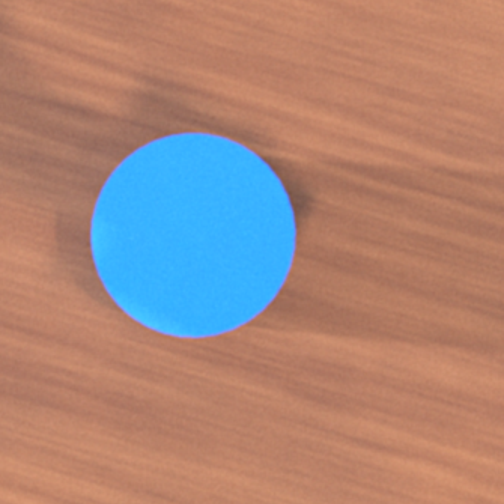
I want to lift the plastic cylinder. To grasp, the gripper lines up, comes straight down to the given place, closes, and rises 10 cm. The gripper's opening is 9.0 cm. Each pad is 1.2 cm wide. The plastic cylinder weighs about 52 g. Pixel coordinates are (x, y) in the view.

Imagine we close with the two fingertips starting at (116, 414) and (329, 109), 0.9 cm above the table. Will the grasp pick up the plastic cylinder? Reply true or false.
true
